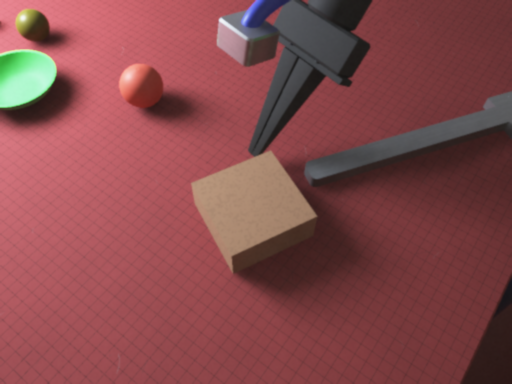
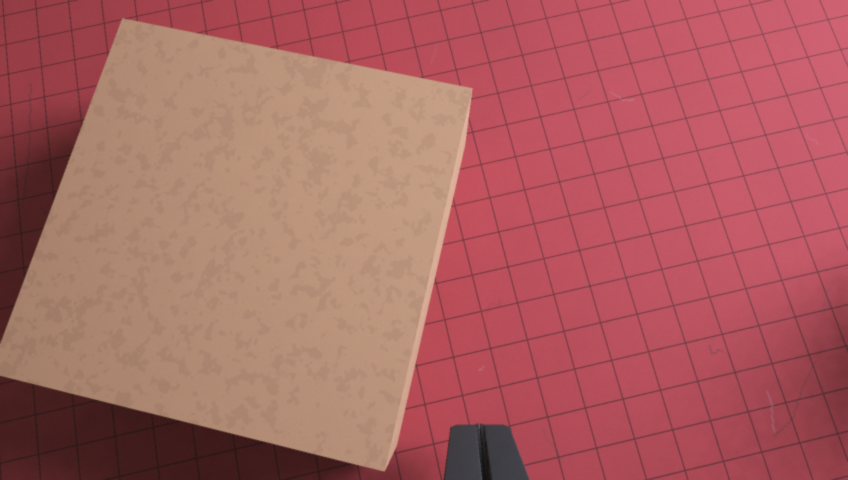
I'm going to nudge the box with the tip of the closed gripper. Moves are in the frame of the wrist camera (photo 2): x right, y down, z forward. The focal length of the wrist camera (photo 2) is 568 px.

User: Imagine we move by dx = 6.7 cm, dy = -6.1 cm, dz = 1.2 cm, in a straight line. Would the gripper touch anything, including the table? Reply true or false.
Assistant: false

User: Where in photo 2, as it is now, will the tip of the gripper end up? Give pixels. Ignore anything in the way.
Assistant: (730, 180)
